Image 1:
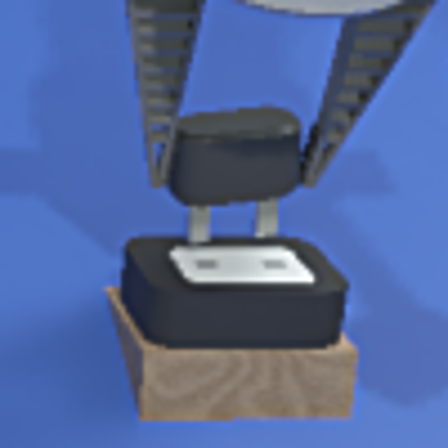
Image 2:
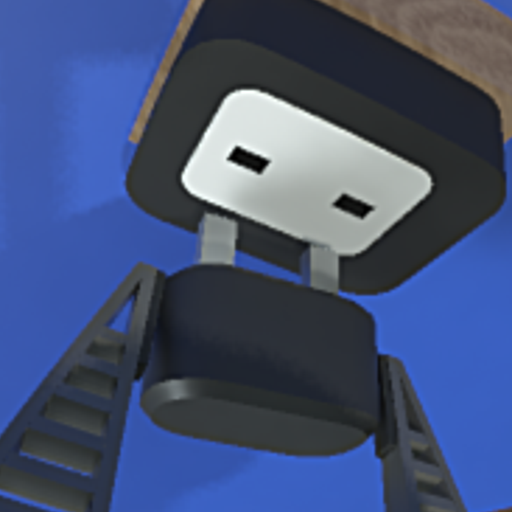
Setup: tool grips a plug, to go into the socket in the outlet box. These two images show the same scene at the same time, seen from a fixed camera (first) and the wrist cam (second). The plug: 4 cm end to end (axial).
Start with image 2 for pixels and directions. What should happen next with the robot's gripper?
Tilt the plug's back end 7° to the left, pivoting on its leading end. Move the plug 4.0 mm to the right and 12.2 mm toward the viewer. Then slide it straight in.
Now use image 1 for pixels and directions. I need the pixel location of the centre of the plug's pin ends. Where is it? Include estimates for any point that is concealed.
(231, 237)
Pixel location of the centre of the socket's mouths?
(240, 264)
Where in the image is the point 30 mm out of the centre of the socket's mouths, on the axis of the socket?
(253, 173)
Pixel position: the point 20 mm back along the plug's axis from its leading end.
(233, 179)
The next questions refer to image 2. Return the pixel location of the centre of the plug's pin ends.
(270, 237)
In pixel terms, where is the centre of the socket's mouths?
(302, 183)
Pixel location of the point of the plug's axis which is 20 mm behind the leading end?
(265, 327)
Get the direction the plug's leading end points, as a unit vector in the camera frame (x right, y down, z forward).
[0.03, -0.87, 0.49]
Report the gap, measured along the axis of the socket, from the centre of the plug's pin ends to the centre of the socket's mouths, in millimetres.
4.6
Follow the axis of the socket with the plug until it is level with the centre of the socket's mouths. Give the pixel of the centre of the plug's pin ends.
(274, 218)
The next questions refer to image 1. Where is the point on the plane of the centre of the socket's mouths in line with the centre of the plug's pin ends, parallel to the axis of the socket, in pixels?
(229, 251)
